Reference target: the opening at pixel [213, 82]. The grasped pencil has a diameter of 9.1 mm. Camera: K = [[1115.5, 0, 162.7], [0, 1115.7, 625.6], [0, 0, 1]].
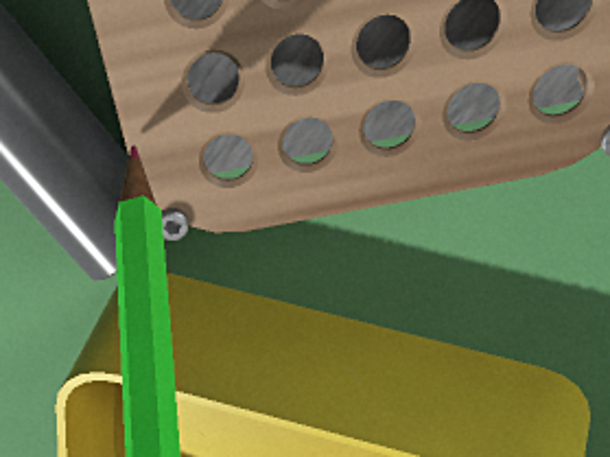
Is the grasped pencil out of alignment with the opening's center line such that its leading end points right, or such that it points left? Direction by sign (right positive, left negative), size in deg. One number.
-5
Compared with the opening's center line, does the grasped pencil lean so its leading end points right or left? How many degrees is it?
Left, 5°
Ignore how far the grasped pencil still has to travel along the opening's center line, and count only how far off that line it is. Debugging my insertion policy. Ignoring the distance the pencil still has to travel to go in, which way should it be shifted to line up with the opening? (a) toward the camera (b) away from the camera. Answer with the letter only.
a
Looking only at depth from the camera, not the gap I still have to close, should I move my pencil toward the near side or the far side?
Toward the near side.
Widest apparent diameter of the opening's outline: 53 px
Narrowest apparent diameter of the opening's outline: 52 px
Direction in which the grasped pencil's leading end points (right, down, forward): [-0.05, -0.86, 0.51]
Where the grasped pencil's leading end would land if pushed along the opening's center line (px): (134, 141)
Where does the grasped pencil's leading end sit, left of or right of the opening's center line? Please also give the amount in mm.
Left, 14.7 mm
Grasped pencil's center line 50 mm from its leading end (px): (145, 331)
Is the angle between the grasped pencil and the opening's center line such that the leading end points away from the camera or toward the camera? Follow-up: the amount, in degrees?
Toward, 7°
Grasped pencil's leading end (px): (133, 147)
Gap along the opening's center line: 2.3 mm
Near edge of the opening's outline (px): (215, 55)
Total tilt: 9°
